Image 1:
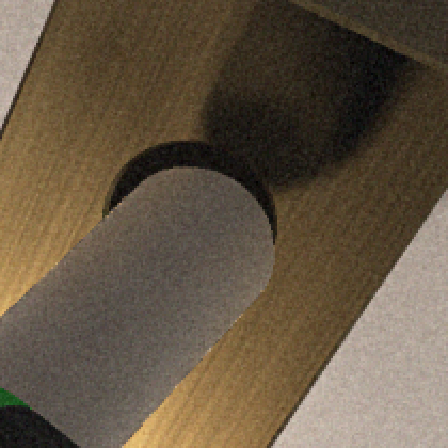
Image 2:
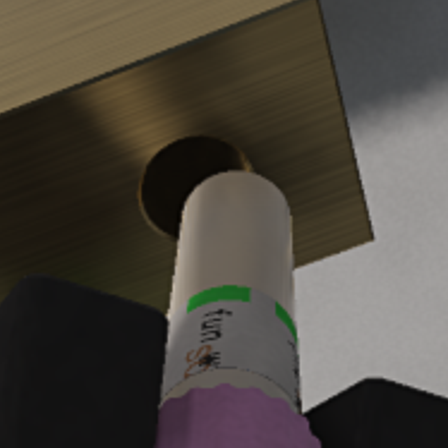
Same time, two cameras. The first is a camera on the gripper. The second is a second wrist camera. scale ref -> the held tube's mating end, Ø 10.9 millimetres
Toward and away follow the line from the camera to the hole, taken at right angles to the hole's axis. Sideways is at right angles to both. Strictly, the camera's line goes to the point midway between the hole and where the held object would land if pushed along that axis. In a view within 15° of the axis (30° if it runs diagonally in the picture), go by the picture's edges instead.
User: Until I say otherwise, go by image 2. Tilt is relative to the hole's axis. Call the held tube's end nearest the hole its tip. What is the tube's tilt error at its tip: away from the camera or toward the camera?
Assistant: The tip is off by 9° away from the camera.
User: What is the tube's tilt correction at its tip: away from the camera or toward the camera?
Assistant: The tip needs 9° toward the camera.
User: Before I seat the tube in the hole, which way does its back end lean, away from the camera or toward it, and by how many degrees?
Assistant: Toward the camera, by 9 degrees.
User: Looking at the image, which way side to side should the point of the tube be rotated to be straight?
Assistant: Left
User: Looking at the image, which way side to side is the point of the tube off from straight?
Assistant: Right
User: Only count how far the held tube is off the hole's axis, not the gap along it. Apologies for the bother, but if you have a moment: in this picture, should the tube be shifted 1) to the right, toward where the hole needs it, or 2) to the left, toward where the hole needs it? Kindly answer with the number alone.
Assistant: 2
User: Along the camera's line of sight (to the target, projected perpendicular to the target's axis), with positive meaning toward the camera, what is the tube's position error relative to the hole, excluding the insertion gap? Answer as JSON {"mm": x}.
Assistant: {"mm": -1.7}
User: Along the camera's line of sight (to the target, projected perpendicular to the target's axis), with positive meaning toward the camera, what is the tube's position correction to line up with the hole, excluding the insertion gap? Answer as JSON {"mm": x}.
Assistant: {"mm": 1.7}
